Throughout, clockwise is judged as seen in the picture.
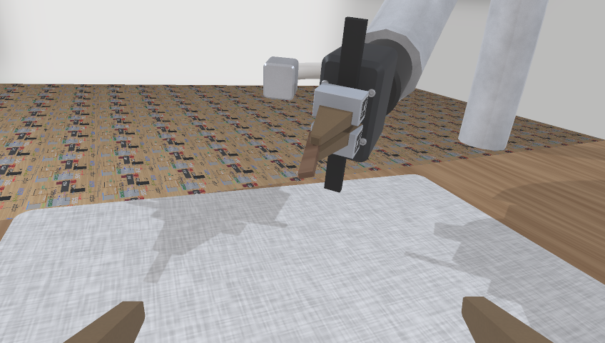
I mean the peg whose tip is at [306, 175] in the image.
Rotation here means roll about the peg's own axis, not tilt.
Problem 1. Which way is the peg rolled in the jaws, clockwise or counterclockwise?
counterclockwise
